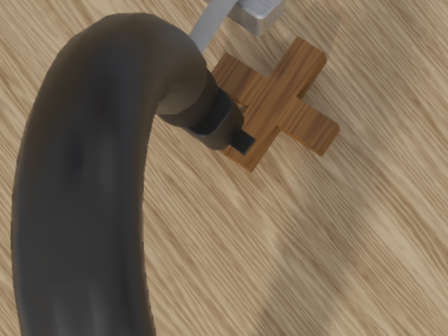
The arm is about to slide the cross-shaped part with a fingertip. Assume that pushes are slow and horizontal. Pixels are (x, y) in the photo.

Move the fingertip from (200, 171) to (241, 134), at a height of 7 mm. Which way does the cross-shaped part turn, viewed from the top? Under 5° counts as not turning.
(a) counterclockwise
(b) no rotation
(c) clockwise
b
